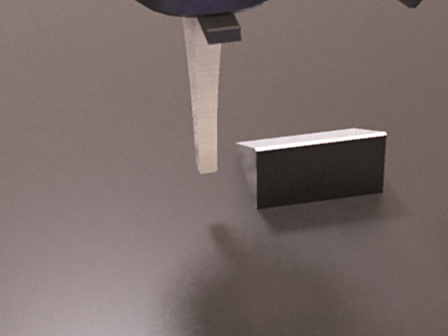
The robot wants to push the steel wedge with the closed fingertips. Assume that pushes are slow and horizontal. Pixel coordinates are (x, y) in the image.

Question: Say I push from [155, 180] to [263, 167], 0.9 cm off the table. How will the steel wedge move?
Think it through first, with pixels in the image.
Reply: In the image, it goes mostly right.
The center of mass is at [311, 158].
The push's line passes through the center of mass.
Pushing right, through the center of mass, slides it with almost no turn.
Answer: It slides along with almost no turn.
